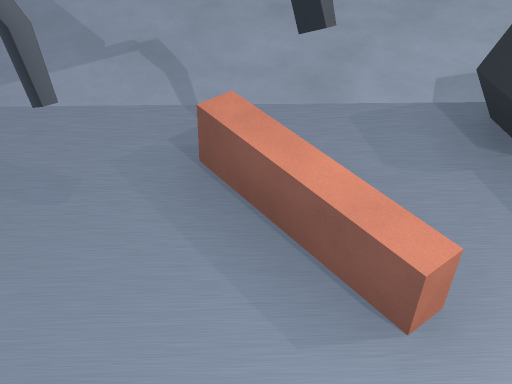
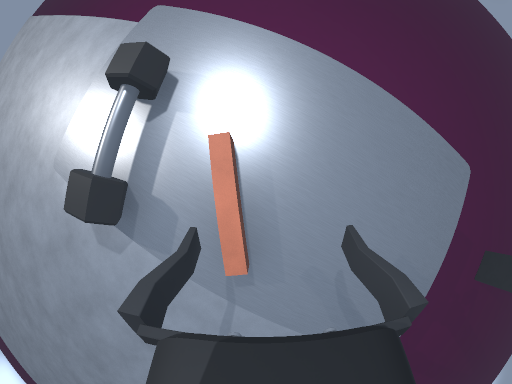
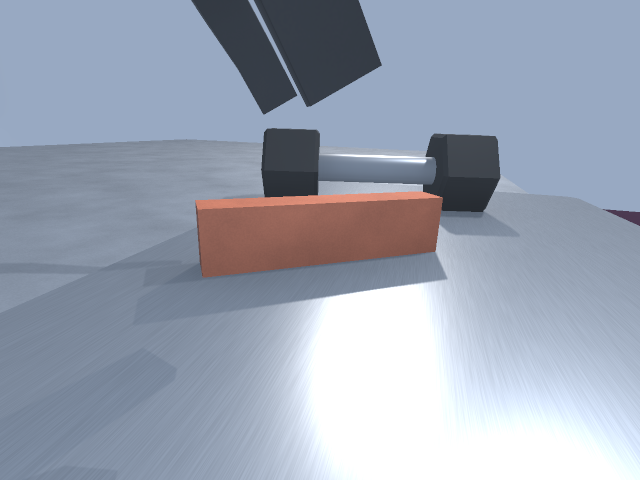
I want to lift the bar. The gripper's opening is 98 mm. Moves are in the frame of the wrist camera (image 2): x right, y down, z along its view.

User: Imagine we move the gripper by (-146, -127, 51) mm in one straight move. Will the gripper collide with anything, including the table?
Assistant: Yes.
